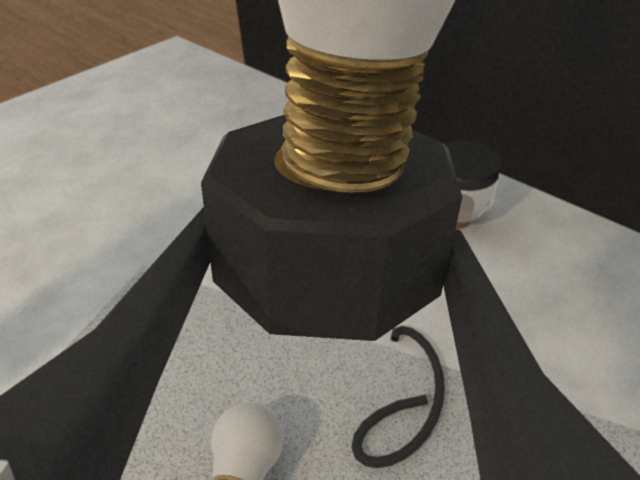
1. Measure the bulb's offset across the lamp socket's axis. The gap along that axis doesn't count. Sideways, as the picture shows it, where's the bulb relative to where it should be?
Too far right
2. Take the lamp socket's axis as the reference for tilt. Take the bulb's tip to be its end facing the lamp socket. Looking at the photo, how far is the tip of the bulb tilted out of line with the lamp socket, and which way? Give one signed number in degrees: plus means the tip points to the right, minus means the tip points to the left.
-3°
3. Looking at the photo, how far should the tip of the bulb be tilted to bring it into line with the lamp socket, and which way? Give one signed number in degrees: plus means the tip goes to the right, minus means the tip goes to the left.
3°
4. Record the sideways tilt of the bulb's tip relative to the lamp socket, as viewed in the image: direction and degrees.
Left, 3°
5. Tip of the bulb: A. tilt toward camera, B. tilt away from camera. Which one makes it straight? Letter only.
A
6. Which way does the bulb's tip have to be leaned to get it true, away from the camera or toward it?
Toward
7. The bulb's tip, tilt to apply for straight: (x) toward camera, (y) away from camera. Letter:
x
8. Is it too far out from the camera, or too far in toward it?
Too far in toward the camera, 8 mm.
